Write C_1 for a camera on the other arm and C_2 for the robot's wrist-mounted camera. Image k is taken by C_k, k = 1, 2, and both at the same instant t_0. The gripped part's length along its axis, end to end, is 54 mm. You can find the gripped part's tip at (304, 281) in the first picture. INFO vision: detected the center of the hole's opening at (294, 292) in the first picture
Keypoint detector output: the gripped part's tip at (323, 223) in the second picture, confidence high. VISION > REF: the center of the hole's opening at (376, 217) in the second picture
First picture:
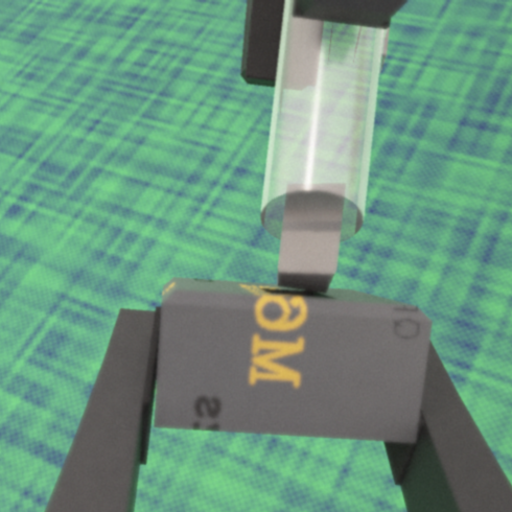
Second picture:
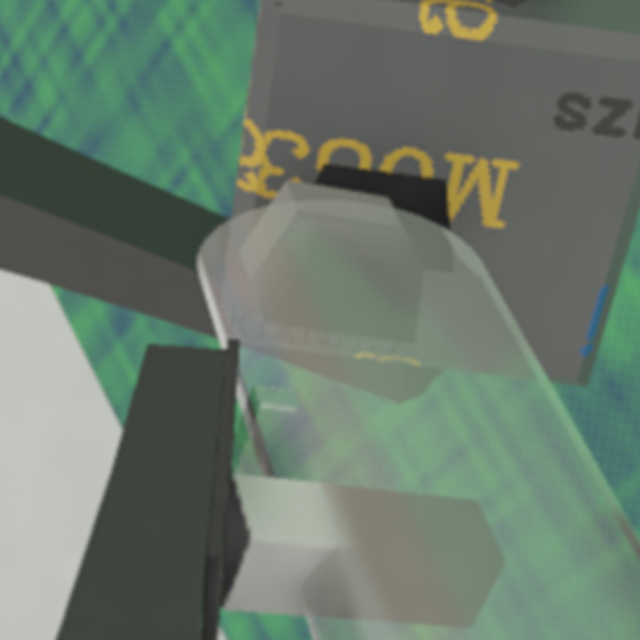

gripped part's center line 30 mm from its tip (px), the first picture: (330, 46)
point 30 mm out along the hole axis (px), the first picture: (318, 44)
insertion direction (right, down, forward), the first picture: [-0.07, 0.98, 0.19]
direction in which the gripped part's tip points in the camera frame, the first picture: [-0.12, 0.99, -0.06]
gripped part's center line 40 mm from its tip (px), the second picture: (477, 572)
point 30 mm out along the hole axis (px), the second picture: (390, 428)
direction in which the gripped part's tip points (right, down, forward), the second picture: [-0.20, -0.63, 0.75]
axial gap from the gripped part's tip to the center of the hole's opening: 1.6 mm
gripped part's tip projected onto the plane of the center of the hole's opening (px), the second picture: (323, 213)
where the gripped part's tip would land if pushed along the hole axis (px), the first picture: (302, 295)
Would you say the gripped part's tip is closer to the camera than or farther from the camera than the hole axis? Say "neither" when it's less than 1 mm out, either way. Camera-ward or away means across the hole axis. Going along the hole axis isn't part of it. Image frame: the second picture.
neither
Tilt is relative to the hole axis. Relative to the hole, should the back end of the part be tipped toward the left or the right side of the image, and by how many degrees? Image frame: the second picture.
Toward the left side, 13 degrees
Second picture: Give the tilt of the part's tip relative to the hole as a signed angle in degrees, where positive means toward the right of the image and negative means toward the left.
-13°
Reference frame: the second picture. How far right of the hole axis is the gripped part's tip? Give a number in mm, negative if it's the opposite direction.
-4.3
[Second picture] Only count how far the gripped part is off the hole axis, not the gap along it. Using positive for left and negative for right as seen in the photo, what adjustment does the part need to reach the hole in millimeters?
-4.3 mm
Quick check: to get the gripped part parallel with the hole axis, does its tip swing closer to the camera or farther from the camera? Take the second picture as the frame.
farther
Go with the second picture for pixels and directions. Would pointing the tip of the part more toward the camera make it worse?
Yes
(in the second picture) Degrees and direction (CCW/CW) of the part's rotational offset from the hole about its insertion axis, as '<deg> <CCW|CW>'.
10 CW
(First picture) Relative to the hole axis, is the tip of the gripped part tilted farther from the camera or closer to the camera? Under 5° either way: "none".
closer
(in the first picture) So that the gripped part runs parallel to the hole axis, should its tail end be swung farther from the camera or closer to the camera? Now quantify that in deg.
closer, 14°
